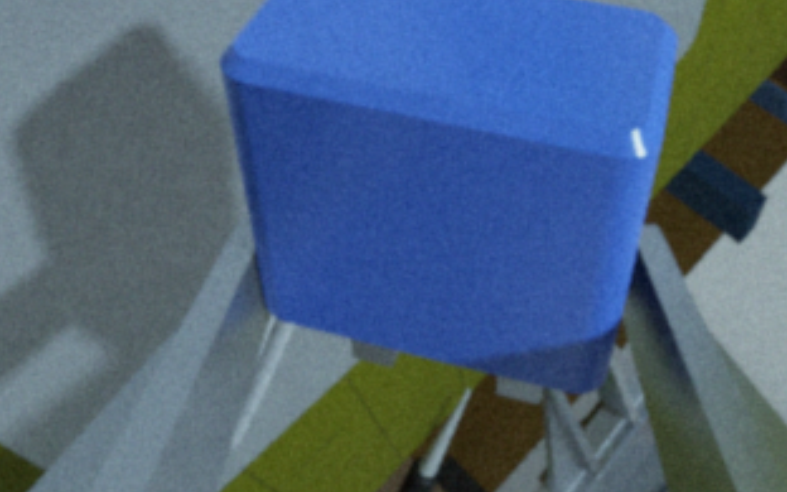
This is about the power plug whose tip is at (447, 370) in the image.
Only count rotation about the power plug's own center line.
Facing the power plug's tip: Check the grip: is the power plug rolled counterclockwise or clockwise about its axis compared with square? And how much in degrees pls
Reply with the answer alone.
counterclockwise, 15.0°

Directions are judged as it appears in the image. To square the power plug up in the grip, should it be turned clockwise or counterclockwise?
counterclockwise

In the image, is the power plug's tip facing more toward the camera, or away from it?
away

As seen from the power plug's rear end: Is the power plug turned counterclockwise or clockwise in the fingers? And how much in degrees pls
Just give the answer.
clockwise, 15.0°
